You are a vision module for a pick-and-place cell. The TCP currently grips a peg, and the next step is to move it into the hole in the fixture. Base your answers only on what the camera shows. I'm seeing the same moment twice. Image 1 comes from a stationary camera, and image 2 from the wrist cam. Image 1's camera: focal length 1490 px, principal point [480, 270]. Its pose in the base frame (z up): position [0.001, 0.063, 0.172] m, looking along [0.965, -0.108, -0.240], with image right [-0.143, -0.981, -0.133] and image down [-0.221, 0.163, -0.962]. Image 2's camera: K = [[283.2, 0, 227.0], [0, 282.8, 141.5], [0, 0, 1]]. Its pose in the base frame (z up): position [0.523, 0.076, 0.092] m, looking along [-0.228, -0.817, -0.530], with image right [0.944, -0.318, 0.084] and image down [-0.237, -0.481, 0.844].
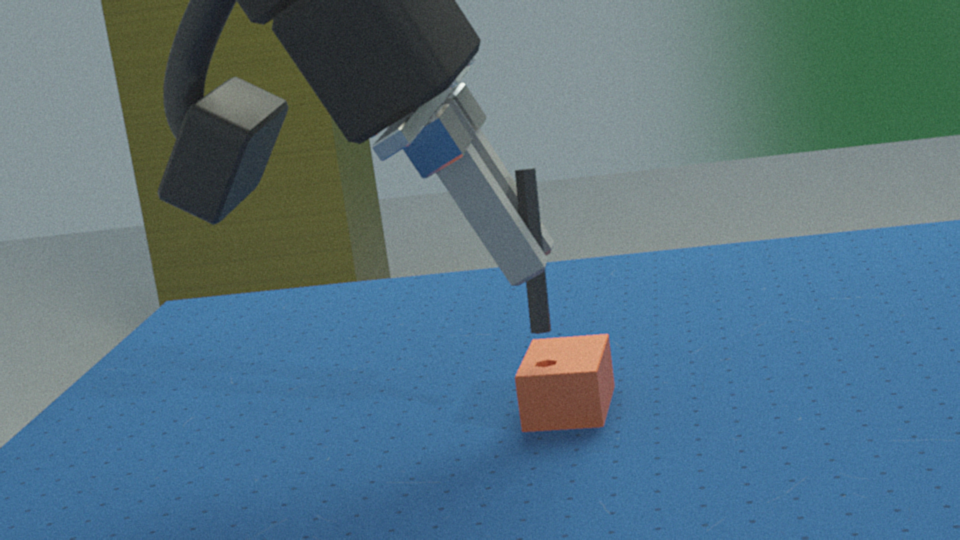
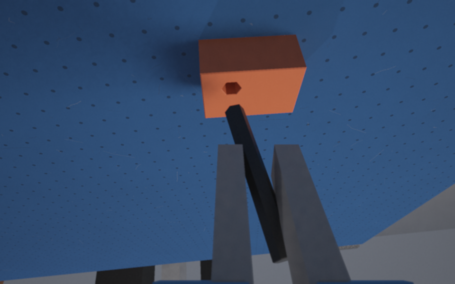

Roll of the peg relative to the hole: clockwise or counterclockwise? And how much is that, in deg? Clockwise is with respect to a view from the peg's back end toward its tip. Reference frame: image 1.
0°
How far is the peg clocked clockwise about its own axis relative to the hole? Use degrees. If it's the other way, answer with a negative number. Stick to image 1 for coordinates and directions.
0
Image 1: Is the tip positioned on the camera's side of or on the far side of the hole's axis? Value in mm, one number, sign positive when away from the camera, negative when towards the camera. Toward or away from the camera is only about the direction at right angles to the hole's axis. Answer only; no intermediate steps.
0
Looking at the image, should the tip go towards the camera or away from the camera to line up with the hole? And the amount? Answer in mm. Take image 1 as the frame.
0 mm
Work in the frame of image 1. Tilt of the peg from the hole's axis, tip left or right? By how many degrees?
left, 2°
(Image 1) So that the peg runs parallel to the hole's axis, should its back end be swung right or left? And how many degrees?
left, 2°
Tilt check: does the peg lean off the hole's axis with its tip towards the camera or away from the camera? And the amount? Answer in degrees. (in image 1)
towards, 9°
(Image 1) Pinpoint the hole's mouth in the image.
[545, 363]
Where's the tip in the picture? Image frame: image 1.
[541, 332]
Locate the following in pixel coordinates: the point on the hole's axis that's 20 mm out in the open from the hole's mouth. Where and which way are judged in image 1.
[538, 309]
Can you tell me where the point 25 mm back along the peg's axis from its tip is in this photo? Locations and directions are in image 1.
[534, 262]
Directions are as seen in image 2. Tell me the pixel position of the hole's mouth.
[231, 88]
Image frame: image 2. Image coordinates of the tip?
[234, 110]
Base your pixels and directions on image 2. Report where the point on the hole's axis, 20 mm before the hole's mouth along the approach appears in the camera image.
[236, 127]
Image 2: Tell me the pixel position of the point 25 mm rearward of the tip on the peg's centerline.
[252, 163]
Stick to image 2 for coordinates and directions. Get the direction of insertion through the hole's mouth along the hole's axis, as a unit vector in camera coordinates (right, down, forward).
[-0.08, -0.84, 0.53]
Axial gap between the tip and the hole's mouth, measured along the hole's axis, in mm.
12 mm
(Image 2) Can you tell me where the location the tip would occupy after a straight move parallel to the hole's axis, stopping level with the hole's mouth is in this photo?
[231, 88]
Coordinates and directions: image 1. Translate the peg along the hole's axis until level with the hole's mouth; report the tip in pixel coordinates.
[545, 363]
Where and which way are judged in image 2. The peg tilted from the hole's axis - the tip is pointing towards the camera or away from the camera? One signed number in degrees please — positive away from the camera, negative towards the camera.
-1
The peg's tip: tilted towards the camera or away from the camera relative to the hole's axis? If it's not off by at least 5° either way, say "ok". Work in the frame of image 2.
ok
